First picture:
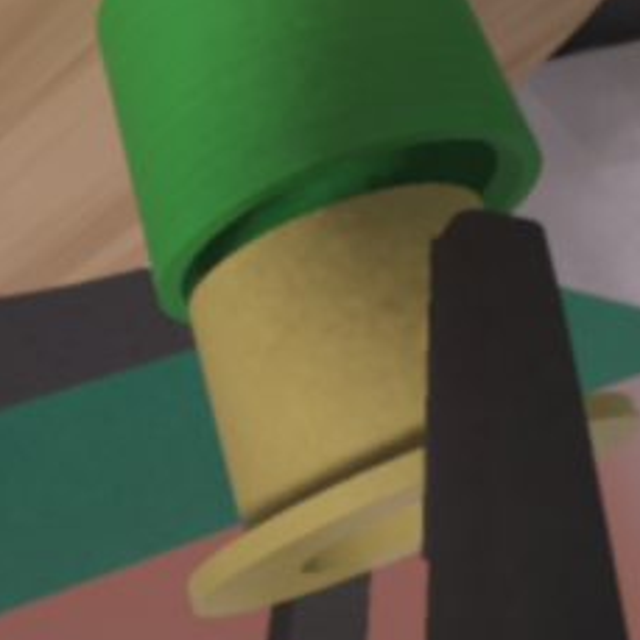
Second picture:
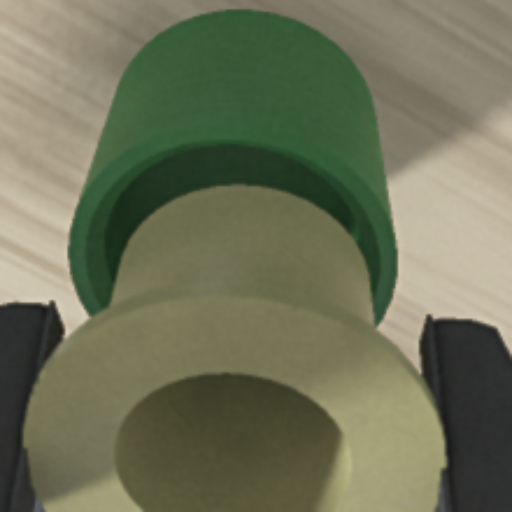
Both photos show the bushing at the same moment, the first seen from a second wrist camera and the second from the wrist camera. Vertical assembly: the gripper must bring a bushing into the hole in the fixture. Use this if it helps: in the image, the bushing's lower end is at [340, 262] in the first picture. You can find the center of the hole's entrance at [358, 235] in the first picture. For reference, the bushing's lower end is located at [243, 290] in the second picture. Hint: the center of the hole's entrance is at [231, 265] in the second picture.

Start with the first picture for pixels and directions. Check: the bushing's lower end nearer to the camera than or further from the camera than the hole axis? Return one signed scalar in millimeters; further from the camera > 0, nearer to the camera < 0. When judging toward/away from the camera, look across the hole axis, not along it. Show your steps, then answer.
The first picture: leading end at [340, 262], hole at [358, 235]
The second picture: leading end at [243, 290], hole at [231, 265]
Let g be the gap along the axis, d the offset away from the first picture's camera, and s the offset to the right in the first picture
s ≈ -2.6 mm
In the first picture it looks 1.9 mm out along the axis: 0.94 g + 0.34 d = 1.9
In the second picture it looks 1.7 mm across the axis (right is positive): 0.89 d - 0.45 s = 1.7
Solving: g = 1.8 mm, d = 0.6 mm
Answer: +0.6
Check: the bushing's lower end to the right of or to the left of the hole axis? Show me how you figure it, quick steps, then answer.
Leading end at [340, 262], hole at [358, 235]
Gap along the axis ≈ 1.8 mm
Pushed straight in, it lands at [334, 246]
Its miss has a component of 26.2 px to the left
Scale that way ≈ 9.96 px/mm
Offset = 26.2 / 9.96 = 2.6 mm
Answer: Left
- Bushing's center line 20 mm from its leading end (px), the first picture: [410, 469]
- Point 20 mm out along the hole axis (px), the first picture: [430, 436]
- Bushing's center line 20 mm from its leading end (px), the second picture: [234, 427]
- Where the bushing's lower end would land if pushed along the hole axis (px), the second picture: [244, 280]
